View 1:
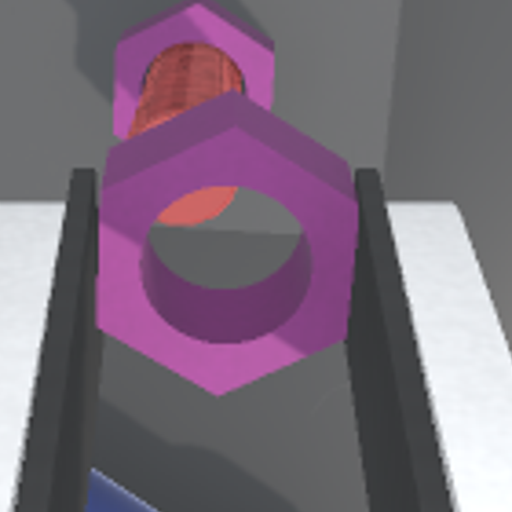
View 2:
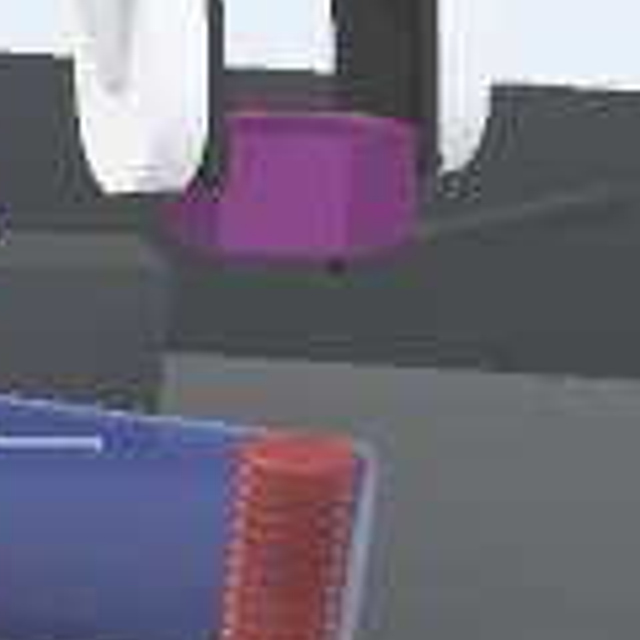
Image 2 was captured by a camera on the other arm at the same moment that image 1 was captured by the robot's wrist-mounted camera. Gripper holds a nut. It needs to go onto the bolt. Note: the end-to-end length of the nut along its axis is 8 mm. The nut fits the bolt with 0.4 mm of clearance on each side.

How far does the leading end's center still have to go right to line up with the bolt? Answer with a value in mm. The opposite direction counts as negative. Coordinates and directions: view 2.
2.7
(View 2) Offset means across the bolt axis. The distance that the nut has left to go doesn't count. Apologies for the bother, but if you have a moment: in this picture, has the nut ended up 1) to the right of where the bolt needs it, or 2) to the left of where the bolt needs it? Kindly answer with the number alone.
2
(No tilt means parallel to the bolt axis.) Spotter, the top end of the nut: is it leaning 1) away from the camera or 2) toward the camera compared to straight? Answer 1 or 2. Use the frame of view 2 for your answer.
1
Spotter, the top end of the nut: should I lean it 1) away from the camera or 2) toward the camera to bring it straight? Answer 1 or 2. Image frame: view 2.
2
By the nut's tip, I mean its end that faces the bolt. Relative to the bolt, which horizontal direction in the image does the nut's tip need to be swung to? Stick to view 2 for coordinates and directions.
Left
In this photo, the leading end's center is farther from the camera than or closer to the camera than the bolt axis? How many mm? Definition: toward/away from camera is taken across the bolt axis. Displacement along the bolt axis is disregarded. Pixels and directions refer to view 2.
3.3 mm closer
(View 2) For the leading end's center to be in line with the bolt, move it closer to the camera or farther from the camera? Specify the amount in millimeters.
3.3 mm farther
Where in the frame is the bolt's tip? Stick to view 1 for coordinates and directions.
[179, 170]
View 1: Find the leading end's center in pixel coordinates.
[224, 217]
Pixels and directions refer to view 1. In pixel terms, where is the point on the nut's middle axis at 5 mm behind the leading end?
[225, 245]
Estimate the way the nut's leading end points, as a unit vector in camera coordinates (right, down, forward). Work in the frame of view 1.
[-0.03, -0.39, 0.92]
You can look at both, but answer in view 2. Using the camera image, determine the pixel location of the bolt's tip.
[300, 450]
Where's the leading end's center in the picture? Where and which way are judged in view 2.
[290, 238]
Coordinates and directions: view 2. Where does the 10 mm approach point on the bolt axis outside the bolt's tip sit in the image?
[314, 329]
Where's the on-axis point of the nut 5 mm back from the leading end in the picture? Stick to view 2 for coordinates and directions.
[293, 172]
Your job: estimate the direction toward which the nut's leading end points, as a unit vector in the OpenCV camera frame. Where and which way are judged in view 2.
[0.00, 0.93, 0.38]
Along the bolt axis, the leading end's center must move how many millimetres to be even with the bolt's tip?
17.7 mm
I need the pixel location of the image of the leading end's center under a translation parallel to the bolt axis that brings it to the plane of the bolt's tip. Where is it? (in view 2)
[266, 459]
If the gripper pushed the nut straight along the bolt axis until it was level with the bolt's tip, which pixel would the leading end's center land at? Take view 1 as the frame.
[228, 153]
